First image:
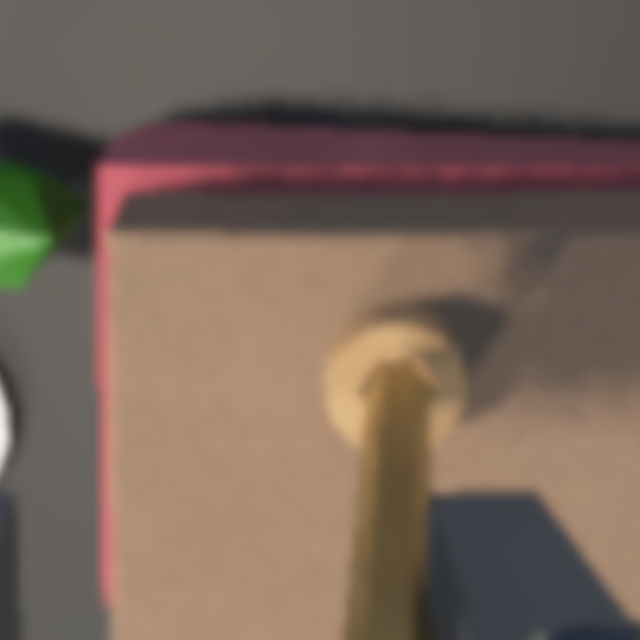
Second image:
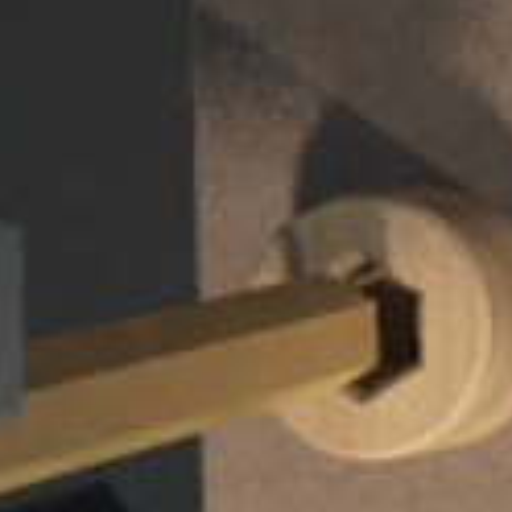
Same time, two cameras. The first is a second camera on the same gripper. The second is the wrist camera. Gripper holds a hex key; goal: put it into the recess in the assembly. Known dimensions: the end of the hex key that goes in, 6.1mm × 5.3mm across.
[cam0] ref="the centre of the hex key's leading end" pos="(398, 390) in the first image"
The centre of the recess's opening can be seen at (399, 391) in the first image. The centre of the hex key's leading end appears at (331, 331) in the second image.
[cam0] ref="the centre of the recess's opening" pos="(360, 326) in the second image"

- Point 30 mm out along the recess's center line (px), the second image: (67, 362)

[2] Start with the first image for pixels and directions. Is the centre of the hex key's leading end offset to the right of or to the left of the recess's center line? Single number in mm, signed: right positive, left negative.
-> 0.0

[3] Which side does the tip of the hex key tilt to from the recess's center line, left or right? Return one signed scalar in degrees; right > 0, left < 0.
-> 3
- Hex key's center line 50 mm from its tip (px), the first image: (390, 596)
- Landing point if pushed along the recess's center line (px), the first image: (397, 384)

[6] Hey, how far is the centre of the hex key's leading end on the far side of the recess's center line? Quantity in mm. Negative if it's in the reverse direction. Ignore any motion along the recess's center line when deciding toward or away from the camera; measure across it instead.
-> -0.8

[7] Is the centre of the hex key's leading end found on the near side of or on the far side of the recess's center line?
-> Near side
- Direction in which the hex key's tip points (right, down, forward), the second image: [0.57, -0.13, 0.81]
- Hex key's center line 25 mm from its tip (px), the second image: (89, 396)
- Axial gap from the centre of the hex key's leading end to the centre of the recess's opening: 1.9 mm
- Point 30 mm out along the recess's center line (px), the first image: (418, 498)
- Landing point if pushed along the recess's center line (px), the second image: (347, 329)
